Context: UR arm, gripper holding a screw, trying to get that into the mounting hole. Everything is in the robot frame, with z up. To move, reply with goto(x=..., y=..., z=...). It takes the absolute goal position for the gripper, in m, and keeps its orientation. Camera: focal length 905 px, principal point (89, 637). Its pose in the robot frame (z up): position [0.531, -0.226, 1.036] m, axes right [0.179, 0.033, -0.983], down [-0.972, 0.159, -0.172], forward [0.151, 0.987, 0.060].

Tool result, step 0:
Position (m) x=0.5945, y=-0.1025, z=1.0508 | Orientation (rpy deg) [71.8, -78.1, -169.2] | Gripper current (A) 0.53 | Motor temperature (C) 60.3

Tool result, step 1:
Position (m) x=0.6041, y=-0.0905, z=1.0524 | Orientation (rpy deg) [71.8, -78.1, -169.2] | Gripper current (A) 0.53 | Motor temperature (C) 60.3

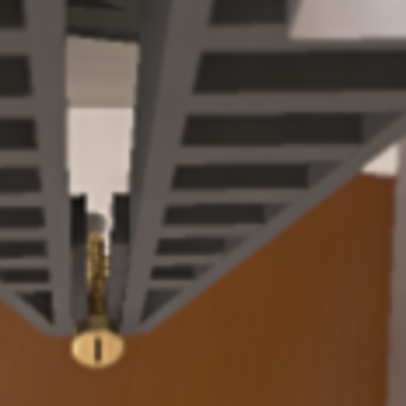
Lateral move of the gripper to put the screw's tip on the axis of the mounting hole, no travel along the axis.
goto(x=0.6041, y=-0.0905, z=1.0524)
